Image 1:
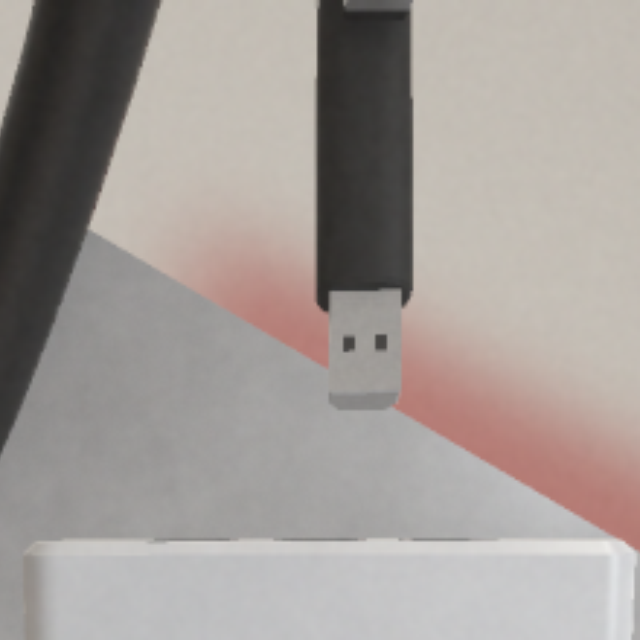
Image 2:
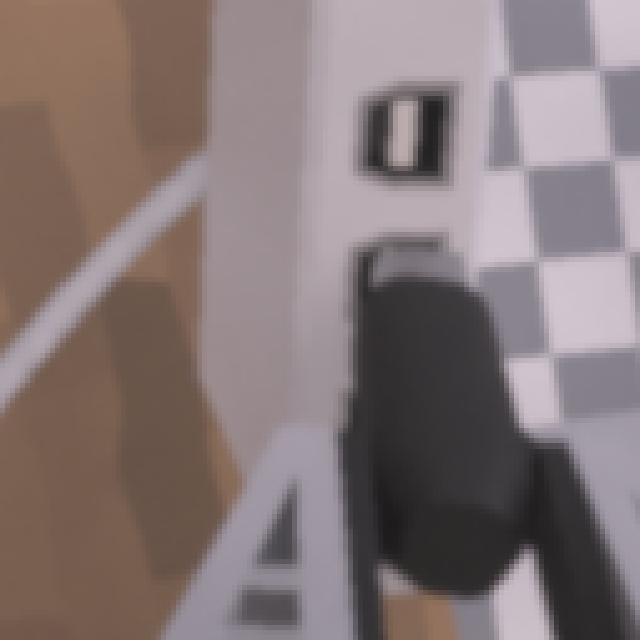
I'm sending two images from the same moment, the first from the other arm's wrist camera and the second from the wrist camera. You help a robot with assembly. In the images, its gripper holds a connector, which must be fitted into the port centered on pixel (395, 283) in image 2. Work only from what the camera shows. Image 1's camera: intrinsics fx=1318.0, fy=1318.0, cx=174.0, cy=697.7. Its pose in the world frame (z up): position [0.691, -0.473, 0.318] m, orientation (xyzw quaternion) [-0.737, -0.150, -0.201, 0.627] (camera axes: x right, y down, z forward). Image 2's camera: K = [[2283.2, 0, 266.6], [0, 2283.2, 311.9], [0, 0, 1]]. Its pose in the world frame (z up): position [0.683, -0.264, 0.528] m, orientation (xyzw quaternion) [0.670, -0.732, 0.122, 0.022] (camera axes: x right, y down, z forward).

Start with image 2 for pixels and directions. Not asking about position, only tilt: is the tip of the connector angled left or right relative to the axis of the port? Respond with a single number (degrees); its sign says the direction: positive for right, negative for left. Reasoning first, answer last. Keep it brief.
Tip at [412, 289]
50 mm back along its center line: [455, 538]
If it were straight, that would be at [597, 545]
The difference has a component of 139.6 px left
At about 14.5 px/mm, that's 139.6 / 14.5 = 9.6 mm
Its rear end leans asin(9.6 / 50) = 11° that way, so its tip points right
Answer: 11
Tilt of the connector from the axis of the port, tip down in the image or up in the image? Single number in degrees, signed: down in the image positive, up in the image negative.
1
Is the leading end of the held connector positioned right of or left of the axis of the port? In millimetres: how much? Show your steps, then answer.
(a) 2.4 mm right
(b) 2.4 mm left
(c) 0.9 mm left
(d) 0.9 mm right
Tip at [412, 289], port at [395, 283]
Gap along the axis ≈ 15.8 mm
Pushed straight in, it lands at [371, 231]
Its miss has a component of 25.1 px left
Scale that way ≈ 10.39 px/mm
Offset = 25.1 / 10.39 = 2.4 mm
Answer: b
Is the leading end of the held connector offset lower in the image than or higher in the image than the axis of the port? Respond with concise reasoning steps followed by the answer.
Tip at [412, 289], port at [395, 283]
Gap along the axis ≈ 15.8 mm
Pushed straight in, it lands at [371, 231]
Its miss has a component of 53.5 px up in the image
Scale that way ≈ 10.05 px/mm
Offset = 53.5 / 10.05 = 5.3 mm
Answer: Higher
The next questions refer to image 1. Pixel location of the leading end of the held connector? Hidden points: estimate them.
[363, 402]
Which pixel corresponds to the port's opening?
[318, 540]
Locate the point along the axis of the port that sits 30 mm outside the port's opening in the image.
[322, 270]
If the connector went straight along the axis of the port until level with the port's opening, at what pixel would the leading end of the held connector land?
[361, 540]
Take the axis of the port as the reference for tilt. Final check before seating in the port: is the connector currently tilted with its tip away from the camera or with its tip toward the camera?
It is tilted with its tip 11° toward the camera.
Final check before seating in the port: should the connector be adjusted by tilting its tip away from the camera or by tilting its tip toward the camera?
It should be adjusted by tilting its tip 11° away from the camera.
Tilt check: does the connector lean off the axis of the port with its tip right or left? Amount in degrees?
1° right
